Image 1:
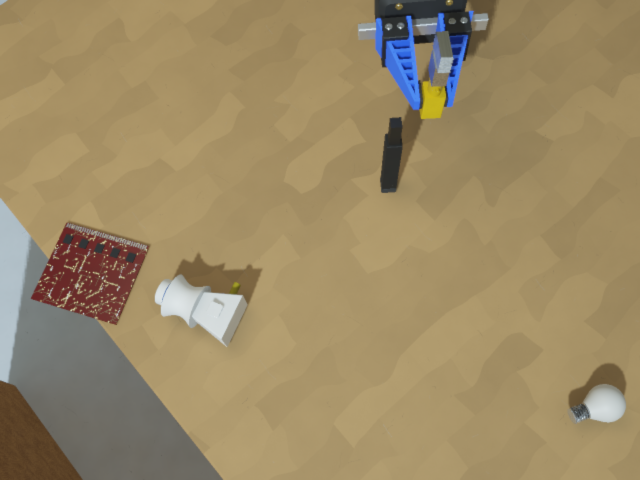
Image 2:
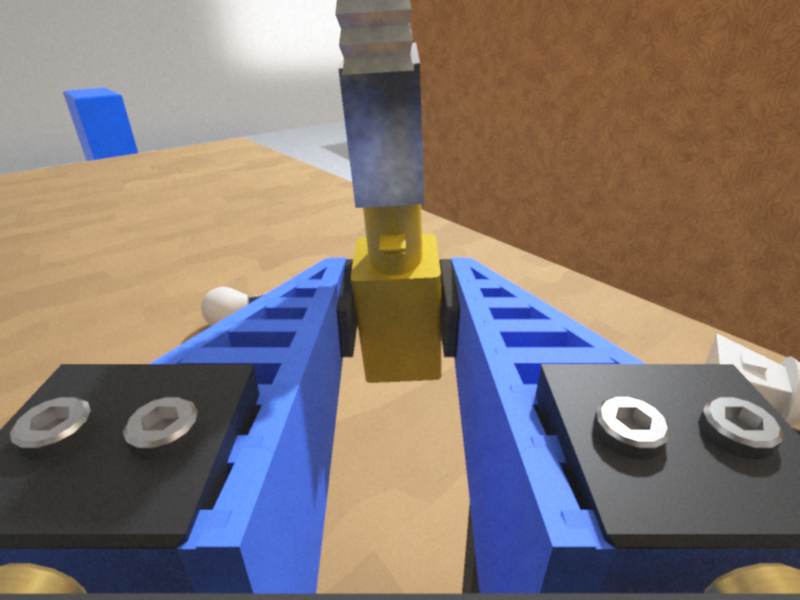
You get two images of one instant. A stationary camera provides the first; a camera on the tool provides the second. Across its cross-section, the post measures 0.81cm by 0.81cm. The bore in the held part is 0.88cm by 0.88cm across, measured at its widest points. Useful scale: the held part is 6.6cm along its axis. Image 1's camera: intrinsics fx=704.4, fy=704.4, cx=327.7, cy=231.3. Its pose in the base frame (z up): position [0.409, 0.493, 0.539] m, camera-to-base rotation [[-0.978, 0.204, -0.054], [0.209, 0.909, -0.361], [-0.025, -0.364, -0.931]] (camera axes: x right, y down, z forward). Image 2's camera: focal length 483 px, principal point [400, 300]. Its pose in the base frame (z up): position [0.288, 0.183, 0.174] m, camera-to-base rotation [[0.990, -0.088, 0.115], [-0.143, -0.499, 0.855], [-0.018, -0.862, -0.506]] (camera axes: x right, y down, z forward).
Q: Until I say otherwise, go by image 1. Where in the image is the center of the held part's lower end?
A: [429, 110]
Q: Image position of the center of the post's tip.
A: [396, 122]
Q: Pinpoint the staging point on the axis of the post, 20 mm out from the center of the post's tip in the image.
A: [398, 107]
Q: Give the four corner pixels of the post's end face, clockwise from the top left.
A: [389, 117], [401, 117], [402, 127], [390, 128]
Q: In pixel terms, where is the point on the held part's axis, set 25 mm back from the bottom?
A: [434, 87]
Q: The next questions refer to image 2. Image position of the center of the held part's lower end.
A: [403, 356]
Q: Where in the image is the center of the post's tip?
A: [512, 397]
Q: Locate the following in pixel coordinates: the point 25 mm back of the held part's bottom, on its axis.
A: [394, 242]
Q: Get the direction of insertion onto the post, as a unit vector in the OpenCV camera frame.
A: [0.02, 0.86, 0.51]
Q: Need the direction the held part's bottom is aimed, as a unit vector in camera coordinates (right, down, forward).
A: [0.06, 0.81, 0.59]
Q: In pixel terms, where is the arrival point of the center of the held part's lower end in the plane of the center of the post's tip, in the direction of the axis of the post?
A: [404, 402]
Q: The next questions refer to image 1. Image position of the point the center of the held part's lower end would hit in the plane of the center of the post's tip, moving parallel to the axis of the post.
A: [427, 119]
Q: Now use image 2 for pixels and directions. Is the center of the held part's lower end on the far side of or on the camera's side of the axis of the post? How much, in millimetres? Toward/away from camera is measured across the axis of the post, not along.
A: 4.1 mm to the camera's side
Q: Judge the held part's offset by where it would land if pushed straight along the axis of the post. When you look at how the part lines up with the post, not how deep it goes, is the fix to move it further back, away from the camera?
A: Yes
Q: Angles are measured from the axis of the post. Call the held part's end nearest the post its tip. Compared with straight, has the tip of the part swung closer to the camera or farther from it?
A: farther
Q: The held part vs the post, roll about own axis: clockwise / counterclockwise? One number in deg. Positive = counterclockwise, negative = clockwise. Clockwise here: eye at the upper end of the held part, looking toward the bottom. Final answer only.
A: 0
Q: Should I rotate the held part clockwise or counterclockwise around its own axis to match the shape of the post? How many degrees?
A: 0°
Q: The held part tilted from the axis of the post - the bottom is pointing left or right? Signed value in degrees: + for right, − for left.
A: +2
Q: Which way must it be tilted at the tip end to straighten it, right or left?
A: left
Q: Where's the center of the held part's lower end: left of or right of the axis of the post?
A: Left
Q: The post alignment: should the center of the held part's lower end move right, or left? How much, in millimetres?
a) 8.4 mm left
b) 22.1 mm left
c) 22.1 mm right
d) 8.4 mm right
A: c
